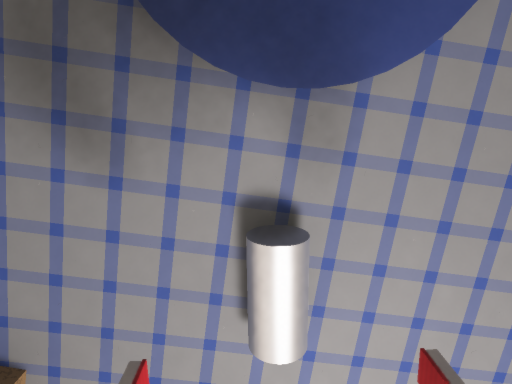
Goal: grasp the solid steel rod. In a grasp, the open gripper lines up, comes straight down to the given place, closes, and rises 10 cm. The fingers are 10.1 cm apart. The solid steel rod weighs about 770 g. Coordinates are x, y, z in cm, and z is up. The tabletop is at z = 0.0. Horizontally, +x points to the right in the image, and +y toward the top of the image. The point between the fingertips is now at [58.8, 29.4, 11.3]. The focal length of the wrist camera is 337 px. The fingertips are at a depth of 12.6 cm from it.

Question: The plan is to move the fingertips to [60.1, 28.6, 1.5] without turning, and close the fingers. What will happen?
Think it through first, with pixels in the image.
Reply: Open fingertips: [212, 275] and [364, 269]
Their height above the table: 1.5 cm
Way in: clear.
The fingers overlap it by 2.5 cm from their tips.
Width at the pads: 4.0 cm
Once gripped, the pads press on it head-on.
Weight: about 770 g
Center of mass: [277, 291], 1.1 cm horizontally from the middle of where it's gripped
The pads can hold that.
Answer: It's held firmly, and lifts cleanly.

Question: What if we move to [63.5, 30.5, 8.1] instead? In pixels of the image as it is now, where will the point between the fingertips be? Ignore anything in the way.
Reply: [379, 297]

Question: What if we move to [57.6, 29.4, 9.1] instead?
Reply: [252, 332]

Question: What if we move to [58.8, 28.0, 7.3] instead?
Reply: [275, 336]
